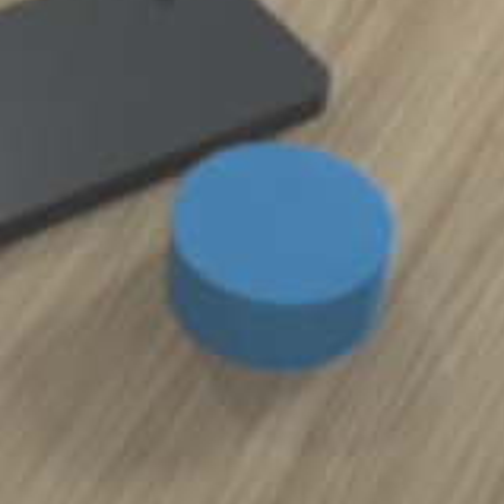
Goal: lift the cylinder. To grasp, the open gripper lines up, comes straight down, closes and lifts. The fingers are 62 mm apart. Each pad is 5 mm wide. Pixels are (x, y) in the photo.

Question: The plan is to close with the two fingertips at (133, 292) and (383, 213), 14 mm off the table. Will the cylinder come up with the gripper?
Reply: Yes.
